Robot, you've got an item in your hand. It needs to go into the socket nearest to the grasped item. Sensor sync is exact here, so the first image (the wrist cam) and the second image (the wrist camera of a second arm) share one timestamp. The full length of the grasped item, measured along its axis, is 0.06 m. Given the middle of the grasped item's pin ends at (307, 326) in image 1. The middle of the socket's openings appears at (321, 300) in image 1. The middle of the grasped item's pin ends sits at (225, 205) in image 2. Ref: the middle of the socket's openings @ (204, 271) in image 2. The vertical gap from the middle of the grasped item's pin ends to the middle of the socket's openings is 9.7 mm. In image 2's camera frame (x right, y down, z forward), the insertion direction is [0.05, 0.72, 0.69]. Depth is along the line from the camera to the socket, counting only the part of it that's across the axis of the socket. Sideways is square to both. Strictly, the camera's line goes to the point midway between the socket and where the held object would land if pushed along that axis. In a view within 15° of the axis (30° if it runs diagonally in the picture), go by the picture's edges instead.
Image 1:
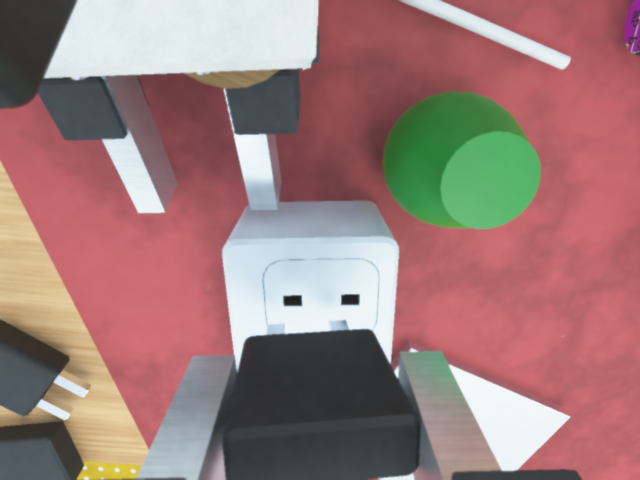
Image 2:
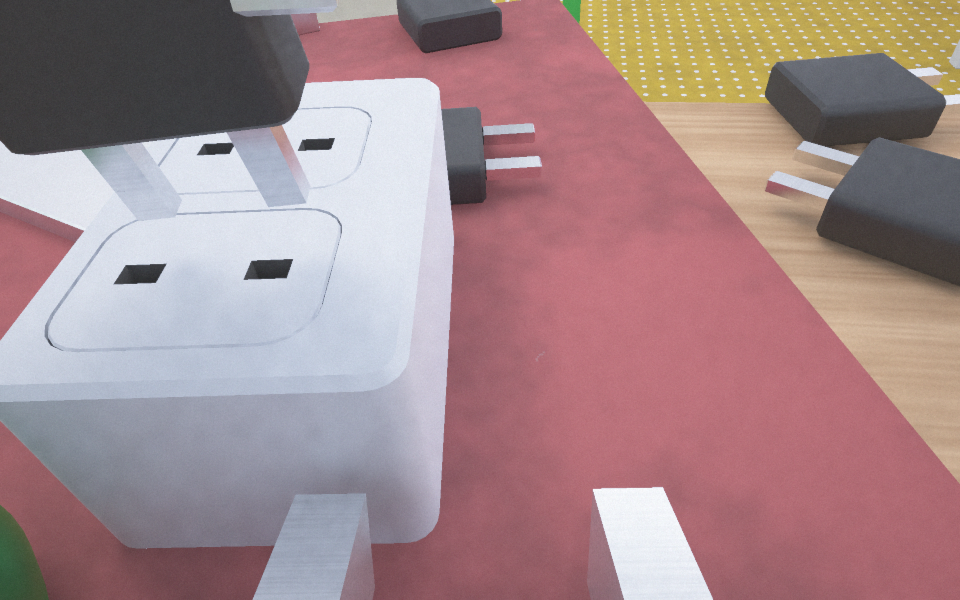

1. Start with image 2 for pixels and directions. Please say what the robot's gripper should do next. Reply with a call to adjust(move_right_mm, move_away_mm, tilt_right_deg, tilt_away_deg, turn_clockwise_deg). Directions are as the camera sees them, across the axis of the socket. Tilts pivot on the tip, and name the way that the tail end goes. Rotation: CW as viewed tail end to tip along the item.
adjust(-7.2, -1.4, 9, 6, 0)

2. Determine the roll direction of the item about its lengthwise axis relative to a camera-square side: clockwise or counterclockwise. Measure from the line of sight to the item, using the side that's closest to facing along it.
Clockwise

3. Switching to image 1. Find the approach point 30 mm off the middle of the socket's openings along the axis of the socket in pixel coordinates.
(323, 352)

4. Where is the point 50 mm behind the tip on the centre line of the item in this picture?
(320, 422)

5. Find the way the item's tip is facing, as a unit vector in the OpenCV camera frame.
[-0.09, -0.21, 0.97]

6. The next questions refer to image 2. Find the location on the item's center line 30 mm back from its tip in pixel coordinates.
(116, 32)

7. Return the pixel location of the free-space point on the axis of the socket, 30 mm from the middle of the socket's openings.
(124, 103)

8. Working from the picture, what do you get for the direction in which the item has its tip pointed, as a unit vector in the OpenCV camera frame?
[0.13, 0.60, 0.79]

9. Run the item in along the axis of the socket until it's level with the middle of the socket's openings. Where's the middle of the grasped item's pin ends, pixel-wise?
(244, 252)

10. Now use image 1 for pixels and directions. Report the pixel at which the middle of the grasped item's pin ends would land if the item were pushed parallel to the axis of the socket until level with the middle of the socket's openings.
(307, 311)
